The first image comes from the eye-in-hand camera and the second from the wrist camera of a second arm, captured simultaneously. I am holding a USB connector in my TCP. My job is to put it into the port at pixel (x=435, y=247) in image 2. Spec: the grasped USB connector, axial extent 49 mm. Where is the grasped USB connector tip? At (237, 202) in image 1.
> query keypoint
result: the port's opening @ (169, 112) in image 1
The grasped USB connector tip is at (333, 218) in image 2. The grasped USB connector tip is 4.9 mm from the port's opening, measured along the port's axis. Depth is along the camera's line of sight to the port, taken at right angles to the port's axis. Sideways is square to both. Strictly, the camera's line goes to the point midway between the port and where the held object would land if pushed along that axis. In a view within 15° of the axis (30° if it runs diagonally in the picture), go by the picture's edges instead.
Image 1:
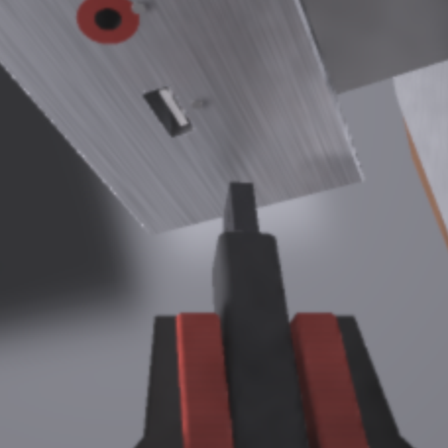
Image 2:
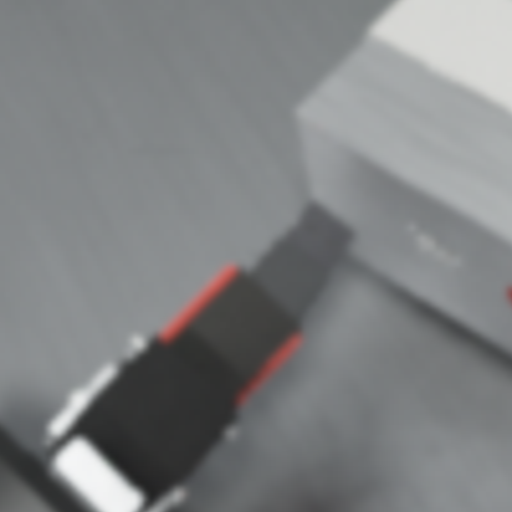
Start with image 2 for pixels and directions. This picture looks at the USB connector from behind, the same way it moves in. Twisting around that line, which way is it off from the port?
Clockwise.

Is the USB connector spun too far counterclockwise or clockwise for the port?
Clockwise

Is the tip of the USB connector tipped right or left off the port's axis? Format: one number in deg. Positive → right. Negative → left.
-4

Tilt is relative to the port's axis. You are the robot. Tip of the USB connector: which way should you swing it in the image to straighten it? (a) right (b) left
a

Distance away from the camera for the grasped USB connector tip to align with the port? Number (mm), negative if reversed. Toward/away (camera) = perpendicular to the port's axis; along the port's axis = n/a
-13

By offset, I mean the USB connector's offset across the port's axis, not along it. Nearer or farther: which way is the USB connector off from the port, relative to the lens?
Farther

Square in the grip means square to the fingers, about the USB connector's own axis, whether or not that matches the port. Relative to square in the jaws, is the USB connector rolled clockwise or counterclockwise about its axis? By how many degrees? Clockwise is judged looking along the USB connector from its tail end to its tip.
0°

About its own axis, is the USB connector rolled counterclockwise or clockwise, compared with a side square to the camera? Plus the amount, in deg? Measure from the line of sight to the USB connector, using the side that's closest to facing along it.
Unclear from this view: somewhere between 9° clockwise and 34° counterclockwise. I'd look again from closer, or from another side.
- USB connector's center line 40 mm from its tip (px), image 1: (259, 418)
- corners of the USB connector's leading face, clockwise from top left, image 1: (229, 180), (253, 182), (244, 221), (222, 220)
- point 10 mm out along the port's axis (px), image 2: (406, 282)
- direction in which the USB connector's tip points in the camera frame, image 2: [0.50, -0.77, 0.39]
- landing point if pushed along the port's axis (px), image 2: (347, 202)
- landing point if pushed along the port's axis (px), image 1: (234, 182)

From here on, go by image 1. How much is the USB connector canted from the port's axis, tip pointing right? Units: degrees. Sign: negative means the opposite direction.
+1
